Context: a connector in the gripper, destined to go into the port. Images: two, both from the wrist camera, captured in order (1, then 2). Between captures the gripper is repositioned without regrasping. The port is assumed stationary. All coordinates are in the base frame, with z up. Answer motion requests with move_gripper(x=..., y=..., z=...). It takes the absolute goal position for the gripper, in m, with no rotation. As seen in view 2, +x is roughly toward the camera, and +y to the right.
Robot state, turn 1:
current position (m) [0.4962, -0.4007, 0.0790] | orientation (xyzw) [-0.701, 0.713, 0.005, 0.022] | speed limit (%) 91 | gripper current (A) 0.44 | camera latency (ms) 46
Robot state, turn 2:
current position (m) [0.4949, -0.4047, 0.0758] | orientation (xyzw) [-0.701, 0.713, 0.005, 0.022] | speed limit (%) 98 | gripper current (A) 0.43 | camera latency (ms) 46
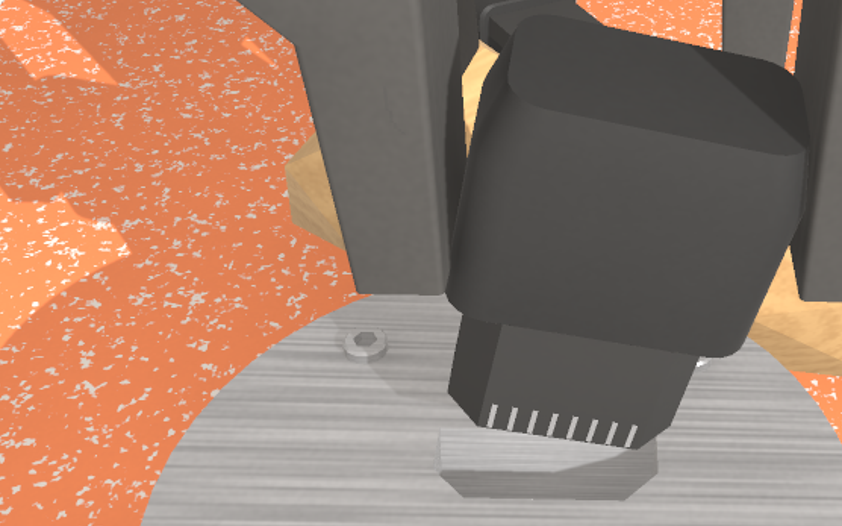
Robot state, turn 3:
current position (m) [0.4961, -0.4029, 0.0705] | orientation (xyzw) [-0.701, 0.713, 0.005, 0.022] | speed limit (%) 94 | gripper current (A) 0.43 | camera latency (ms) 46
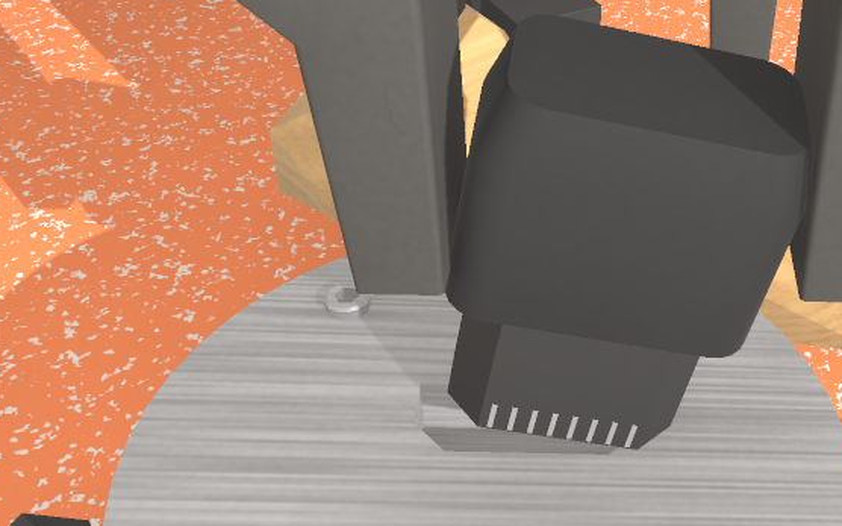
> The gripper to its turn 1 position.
move_gripper(x=0.4962, y=-0.4007, z=0.0790)
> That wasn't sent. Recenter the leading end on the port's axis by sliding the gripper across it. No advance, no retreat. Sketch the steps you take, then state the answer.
Now at [0.4961, -0.4029, 0.0705]
Move by [0.0001, -0.0030, 0.0000]
x: 0.4961 + 0.0001 = 0.4962
y: -0.4029 - 0.0030 = -0.4059
z: 0.0705 + 0.0000 = 0.0705
Answer: move_gripper(x=0.4962, y=-0.4059, z=0.0705)
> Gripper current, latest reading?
0.43 A
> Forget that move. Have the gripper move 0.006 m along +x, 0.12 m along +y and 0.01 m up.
move_gripper(x=0.5021, y=-0.2829, z=0.0805)
